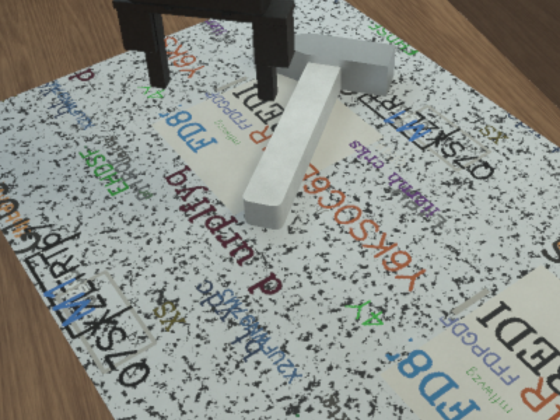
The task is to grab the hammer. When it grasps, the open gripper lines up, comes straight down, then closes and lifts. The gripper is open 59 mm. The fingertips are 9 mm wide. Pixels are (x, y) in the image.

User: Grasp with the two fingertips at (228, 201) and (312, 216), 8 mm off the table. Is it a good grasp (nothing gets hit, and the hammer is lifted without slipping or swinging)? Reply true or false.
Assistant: false
